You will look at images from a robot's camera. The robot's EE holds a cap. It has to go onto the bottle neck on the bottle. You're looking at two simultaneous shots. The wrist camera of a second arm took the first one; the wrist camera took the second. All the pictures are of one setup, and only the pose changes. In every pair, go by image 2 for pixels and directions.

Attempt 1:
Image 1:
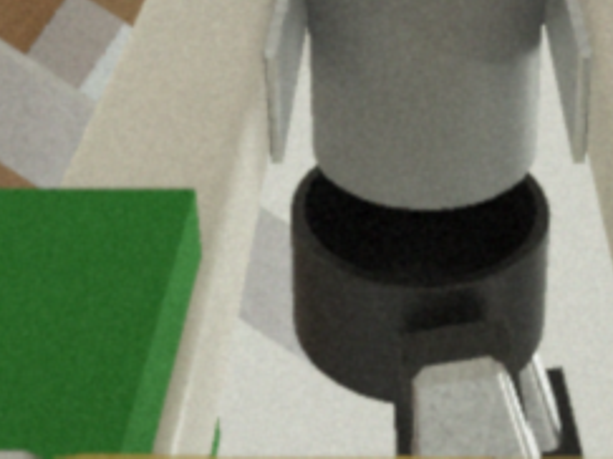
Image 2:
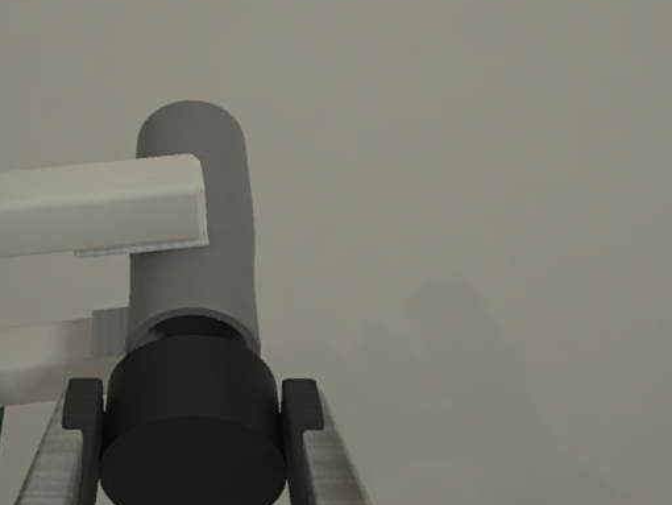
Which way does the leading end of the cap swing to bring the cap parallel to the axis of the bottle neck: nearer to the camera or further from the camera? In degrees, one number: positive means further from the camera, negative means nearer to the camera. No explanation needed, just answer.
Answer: 0
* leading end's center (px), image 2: (192, 392)
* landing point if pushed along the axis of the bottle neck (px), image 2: (191, 356)

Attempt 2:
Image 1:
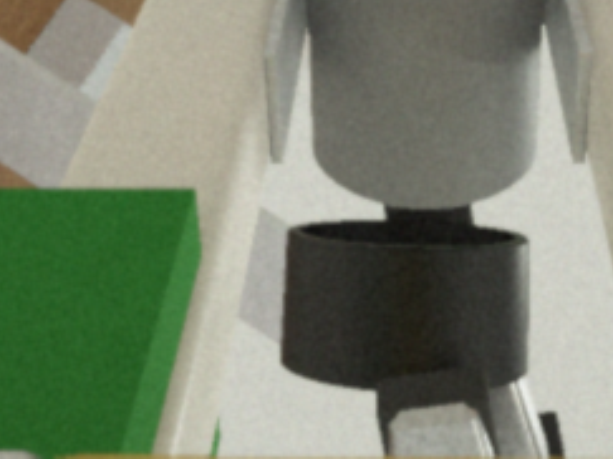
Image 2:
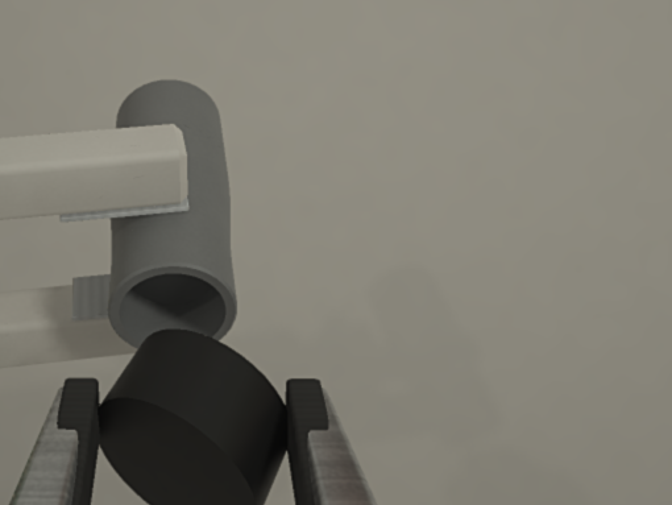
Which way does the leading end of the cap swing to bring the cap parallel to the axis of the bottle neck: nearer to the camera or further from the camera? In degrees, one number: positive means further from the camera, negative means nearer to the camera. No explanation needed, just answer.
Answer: +1
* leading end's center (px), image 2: (212, 394)
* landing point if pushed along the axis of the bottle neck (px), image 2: (206, 318)

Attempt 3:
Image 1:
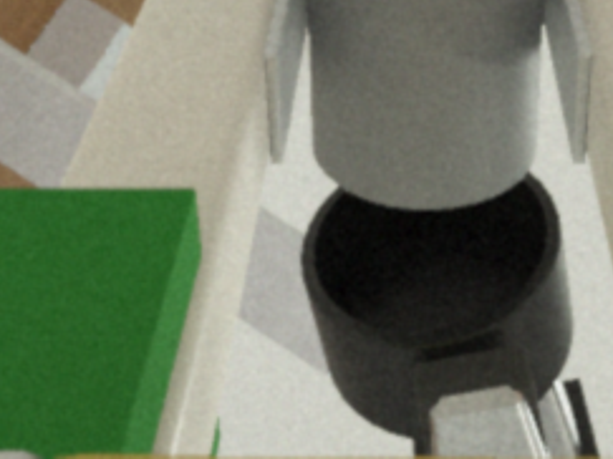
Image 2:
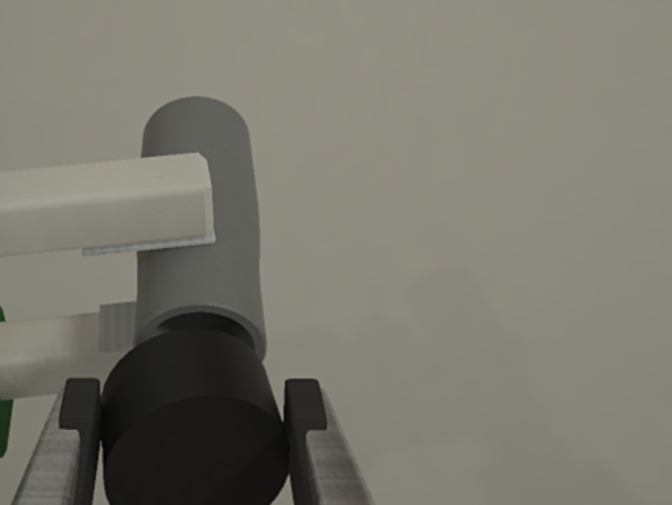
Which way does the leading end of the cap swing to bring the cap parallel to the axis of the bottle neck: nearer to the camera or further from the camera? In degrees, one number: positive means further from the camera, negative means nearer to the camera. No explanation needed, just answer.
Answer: -10
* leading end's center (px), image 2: (185, 397)
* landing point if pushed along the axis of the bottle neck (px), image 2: (185, 348)

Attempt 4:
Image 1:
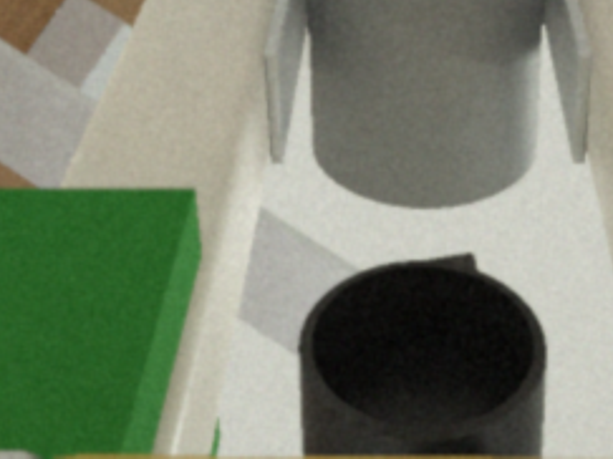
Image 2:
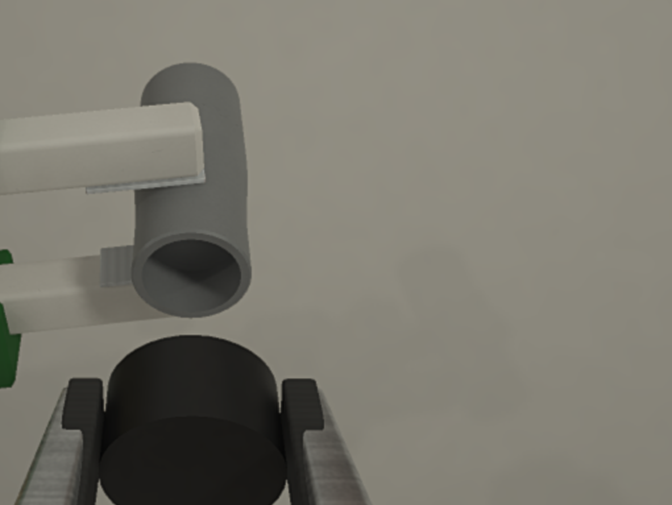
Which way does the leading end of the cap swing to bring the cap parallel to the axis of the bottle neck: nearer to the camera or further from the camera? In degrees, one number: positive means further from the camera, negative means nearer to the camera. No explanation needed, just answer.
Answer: 0
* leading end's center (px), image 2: (192, 392)
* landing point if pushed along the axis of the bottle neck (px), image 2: (191, 277)

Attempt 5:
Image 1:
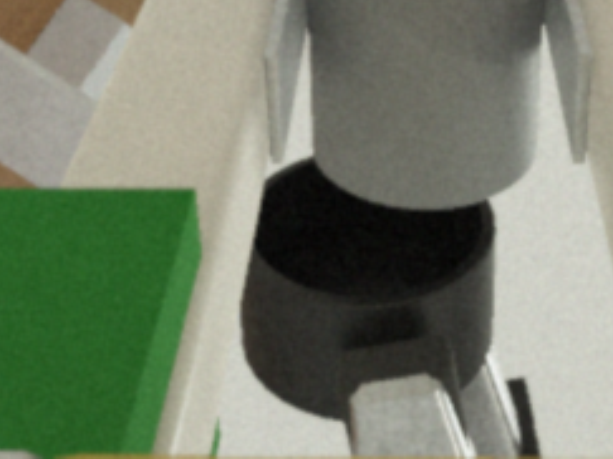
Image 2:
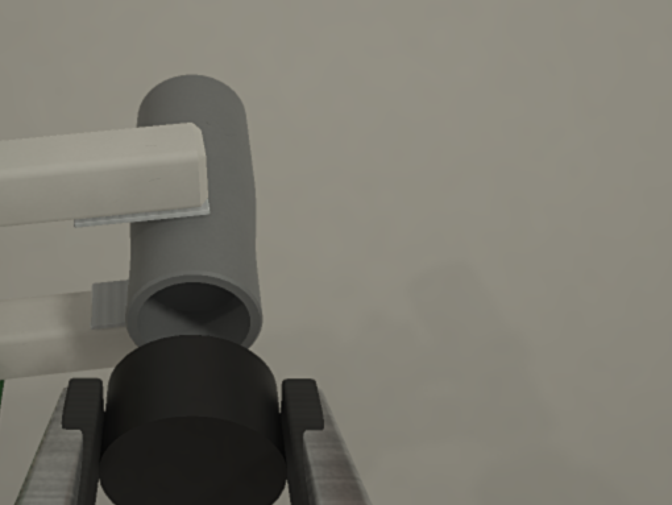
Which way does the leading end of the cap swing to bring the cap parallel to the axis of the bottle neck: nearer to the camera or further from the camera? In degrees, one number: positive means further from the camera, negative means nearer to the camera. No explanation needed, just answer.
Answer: 0
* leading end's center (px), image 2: (192, 392)
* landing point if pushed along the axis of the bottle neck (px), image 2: (191, 348)

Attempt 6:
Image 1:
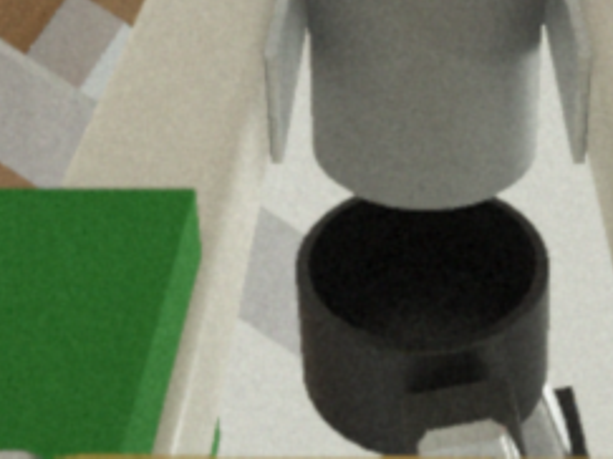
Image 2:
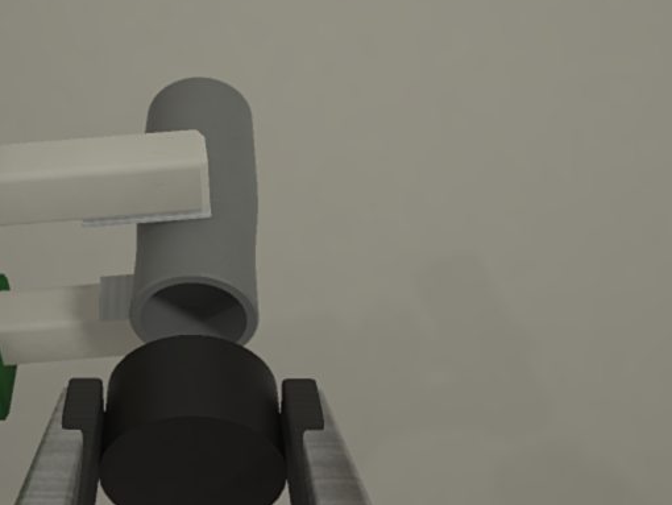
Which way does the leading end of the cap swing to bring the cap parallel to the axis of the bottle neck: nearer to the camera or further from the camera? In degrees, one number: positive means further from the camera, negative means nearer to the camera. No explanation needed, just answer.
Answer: -2
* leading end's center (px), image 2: (192, 392)
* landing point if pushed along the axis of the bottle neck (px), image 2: (194, 320)
